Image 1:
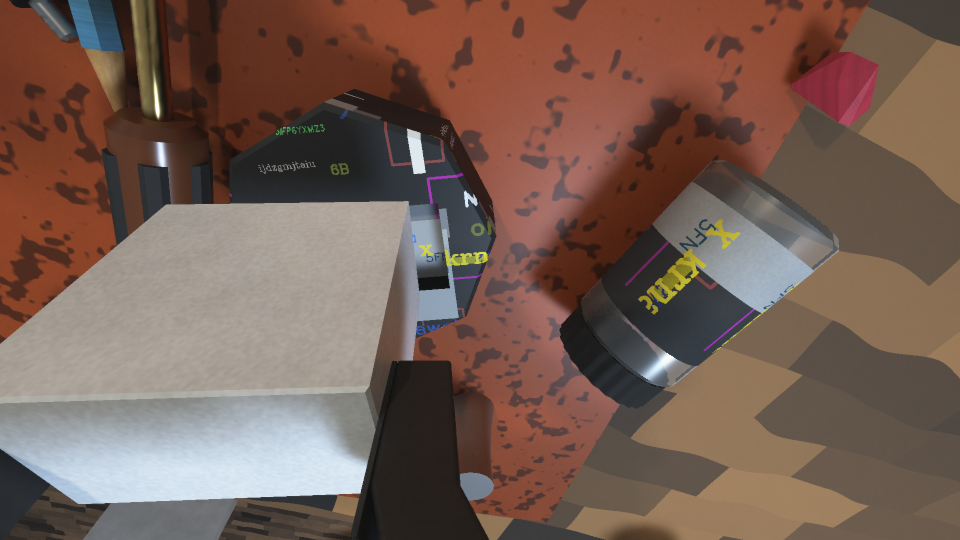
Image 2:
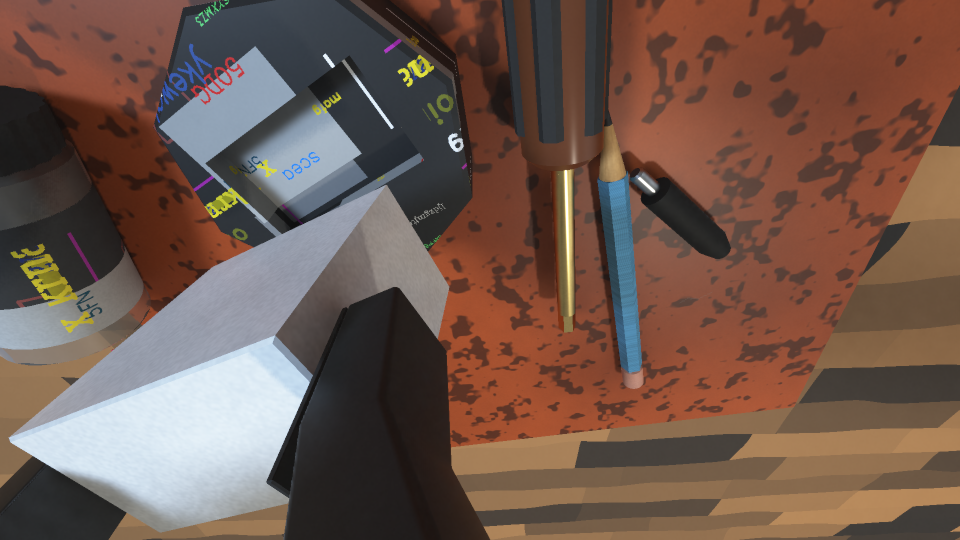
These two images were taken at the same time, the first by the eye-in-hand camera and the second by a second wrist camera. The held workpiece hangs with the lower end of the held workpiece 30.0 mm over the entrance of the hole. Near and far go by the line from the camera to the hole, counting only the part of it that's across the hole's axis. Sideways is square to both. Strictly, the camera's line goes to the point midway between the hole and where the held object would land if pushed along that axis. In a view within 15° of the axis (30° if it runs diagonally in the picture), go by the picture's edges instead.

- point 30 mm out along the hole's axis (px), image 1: [332, 315]
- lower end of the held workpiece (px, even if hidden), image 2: [331, 275]
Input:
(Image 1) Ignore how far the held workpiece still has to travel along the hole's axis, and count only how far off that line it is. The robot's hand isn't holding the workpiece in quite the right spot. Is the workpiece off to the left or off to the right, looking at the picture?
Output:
It's off to the left.
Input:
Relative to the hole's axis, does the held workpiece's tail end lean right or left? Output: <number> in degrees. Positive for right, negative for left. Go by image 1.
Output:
6
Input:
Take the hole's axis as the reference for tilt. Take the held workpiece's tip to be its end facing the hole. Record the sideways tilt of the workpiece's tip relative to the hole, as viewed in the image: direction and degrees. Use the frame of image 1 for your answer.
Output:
Left, 6°
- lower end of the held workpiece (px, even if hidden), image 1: [306, 255]
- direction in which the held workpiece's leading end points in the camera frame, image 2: [0.06, -0.53, 0.85]
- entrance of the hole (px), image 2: [314, 161]
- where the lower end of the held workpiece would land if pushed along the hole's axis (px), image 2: [360, 206]
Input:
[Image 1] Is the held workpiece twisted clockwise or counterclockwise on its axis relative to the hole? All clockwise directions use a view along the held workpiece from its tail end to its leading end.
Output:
clockwise
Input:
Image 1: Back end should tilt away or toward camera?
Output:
toward
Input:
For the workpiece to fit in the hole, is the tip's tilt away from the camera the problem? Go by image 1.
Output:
No
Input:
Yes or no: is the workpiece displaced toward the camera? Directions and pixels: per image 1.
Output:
Yes
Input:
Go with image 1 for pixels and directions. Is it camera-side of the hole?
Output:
Yes.
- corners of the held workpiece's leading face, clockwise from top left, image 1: [171, 205], [406, 202], [417, 295], [221, 300]
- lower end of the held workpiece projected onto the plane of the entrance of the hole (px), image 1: [345, 204]
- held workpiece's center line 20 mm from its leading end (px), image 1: [271, 323]
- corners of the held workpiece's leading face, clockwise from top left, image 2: [217, 266], [386, 186], [446, 284], [288, 343]
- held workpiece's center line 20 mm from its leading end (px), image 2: [288, 337]
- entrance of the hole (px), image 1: [362, 255]
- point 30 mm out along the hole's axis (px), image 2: [268, 224]
